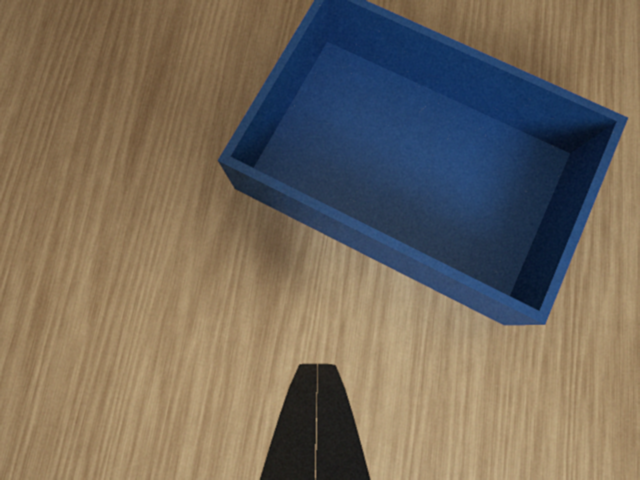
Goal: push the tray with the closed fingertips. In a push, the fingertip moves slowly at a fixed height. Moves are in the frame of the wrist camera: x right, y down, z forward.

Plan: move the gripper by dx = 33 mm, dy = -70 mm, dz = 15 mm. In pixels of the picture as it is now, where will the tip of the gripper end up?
(394, 196)

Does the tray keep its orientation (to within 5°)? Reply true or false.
true

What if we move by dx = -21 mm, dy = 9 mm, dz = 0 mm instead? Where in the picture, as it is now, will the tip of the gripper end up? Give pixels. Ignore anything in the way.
(264, 391)
